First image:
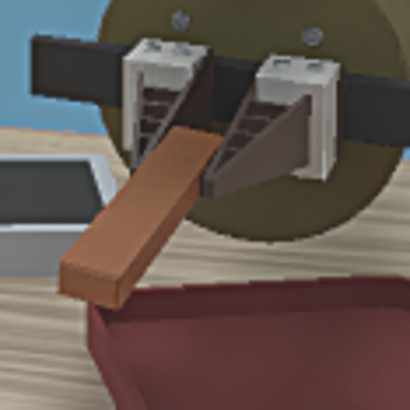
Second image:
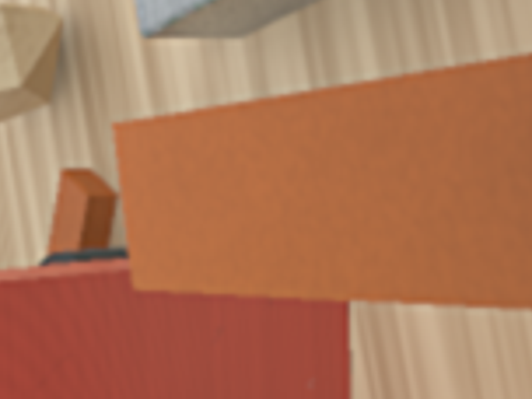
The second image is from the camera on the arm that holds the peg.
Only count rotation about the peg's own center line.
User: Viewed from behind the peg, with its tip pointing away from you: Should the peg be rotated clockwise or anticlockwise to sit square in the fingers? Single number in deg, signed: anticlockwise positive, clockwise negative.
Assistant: -4.1
